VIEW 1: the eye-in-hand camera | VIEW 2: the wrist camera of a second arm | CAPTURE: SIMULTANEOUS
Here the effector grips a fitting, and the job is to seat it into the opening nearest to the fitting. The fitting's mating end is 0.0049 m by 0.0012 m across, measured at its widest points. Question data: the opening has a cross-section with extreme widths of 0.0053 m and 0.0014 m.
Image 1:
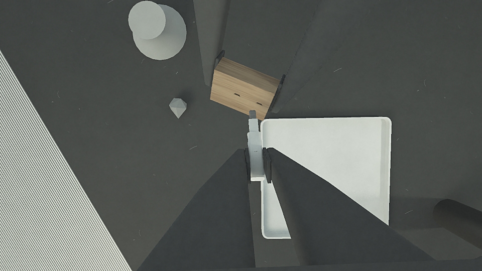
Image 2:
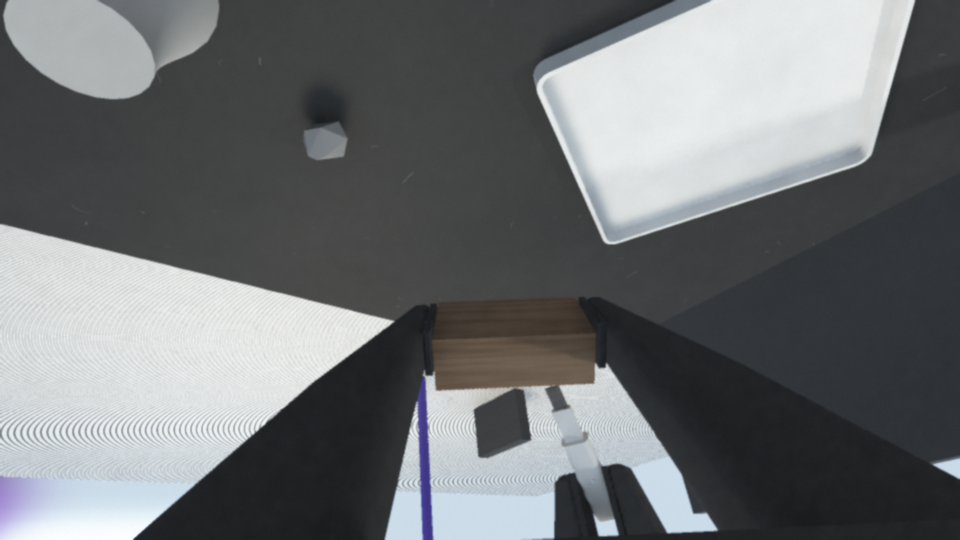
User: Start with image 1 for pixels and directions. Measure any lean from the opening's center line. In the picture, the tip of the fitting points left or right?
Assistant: left
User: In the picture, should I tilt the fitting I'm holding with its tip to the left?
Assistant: No
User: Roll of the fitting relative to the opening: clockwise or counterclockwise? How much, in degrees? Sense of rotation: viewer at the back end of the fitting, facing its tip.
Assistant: Unclear from this view: somewhere between 13.0° clockwise and 17.0° counterclockwise. A closer look or another angle would help.
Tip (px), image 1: (252, 110)
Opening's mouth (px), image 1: (259, 103)
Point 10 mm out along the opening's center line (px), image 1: (255, 113)
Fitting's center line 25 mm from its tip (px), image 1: (254, 139)
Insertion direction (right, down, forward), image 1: [0.33, -0.74, 0.59]
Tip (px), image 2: (551, 387)
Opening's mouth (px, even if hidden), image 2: (559, 362)
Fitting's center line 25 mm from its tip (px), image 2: (579, 449)
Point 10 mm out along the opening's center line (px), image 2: (559, 391)
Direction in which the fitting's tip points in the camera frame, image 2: [-0.41, -0.88, -0.26]
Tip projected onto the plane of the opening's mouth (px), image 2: (551, 363)
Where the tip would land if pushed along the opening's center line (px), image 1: (255, 102)
